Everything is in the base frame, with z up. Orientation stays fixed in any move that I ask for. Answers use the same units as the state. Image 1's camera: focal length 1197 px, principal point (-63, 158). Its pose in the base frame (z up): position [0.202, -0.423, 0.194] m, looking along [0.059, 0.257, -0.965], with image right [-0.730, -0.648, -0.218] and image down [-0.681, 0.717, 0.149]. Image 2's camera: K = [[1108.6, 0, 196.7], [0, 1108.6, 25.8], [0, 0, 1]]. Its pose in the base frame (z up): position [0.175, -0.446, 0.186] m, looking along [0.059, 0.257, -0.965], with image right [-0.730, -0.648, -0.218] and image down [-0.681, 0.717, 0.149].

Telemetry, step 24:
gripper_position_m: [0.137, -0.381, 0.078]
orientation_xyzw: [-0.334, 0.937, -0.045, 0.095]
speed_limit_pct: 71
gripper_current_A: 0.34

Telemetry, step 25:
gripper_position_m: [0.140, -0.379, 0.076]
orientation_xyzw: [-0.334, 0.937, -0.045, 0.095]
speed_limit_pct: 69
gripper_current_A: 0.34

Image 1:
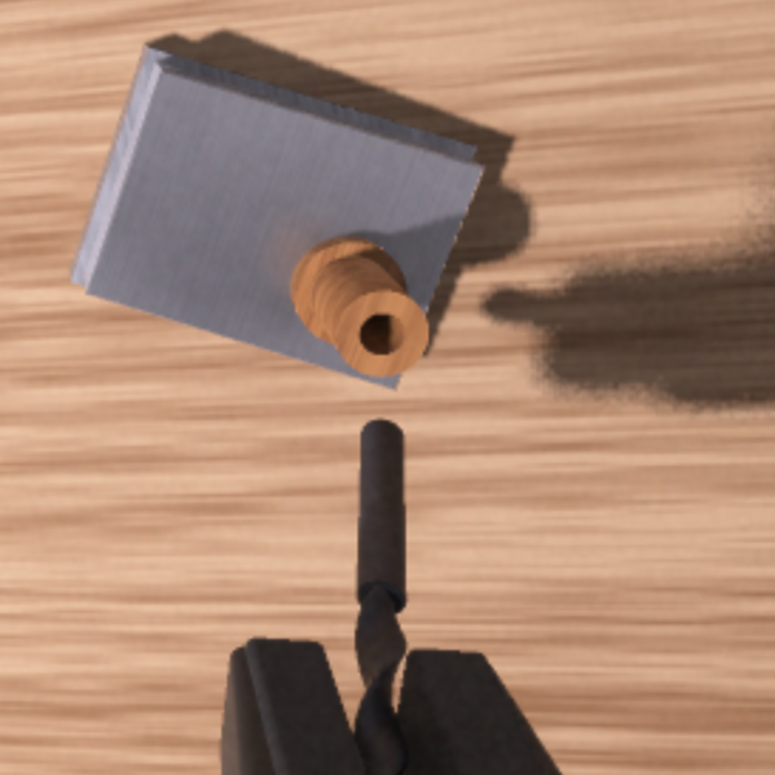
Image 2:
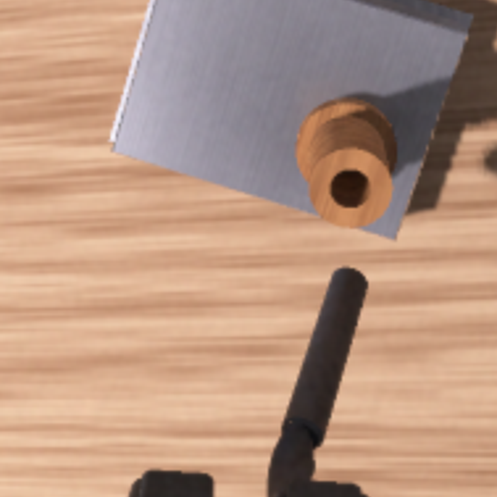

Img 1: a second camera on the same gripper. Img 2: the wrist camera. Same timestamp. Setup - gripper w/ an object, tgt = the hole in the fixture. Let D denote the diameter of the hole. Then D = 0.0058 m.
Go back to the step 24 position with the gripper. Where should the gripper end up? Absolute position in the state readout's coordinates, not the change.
[0.137, -0.381, 0.078]

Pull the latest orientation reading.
[-0.334, 0.937, -0.045, 0.095]

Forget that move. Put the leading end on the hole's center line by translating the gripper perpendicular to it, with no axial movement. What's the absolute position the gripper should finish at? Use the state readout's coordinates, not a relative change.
[0.148, -0.388, 0.076]
